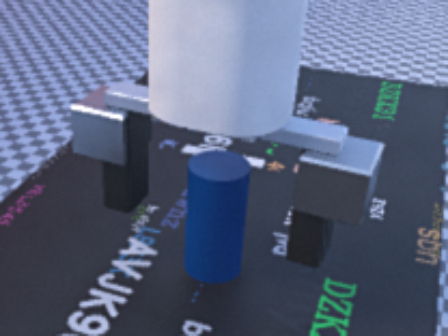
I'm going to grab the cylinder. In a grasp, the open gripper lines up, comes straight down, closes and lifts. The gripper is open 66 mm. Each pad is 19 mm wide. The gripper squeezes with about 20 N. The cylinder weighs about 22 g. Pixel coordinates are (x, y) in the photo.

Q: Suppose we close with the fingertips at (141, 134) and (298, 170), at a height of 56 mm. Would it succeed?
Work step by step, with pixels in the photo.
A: Way in: clear.
Between the pads: nothing. They close 5 mm short of it.
Answer: No
